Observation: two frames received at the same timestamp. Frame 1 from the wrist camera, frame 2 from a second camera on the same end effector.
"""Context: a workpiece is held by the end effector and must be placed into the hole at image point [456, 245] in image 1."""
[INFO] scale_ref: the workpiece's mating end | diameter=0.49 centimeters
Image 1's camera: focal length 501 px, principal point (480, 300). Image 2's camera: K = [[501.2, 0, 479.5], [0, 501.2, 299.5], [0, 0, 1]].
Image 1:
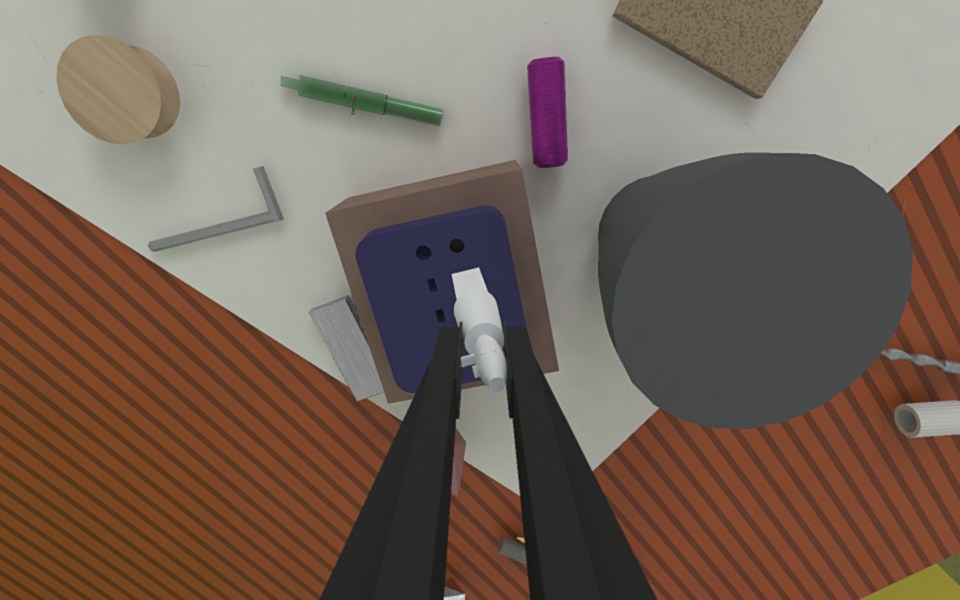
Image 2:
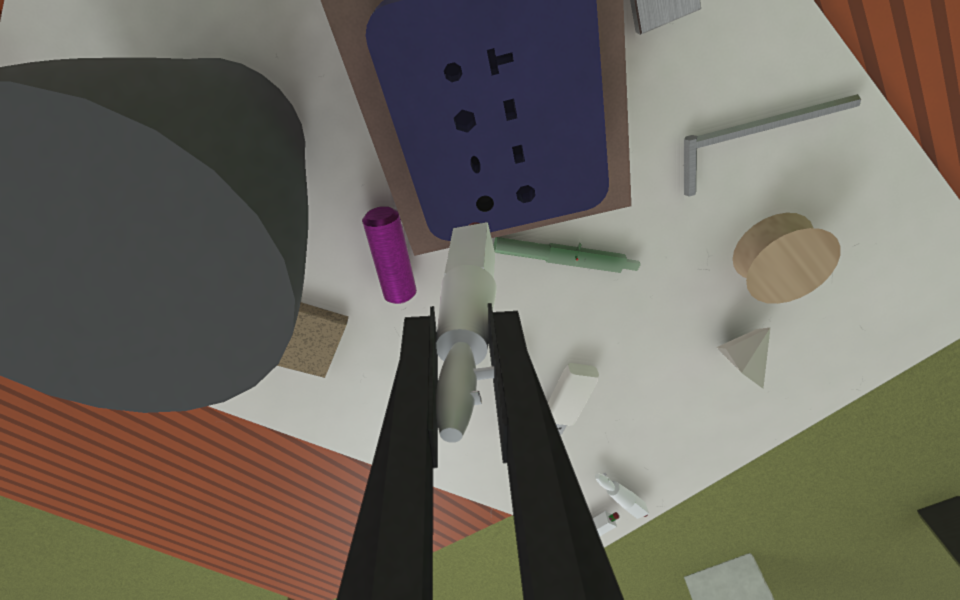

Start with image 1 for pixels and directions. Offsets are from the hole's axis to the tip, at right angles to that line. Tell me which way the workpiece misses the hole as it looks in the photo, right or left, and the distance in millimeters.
Right, 4.8 millimeters

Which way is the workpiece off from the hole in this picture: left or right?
right

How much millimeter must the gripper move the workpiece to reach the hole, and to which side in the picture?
4.8 mm to the left

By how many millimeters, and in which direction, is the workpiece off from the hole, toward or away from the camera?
4.2 mm away from the camera

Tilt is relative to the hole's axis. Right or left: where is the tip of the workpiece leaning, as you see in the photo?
left

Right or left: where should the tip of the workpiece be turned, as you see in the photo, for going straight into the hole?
right
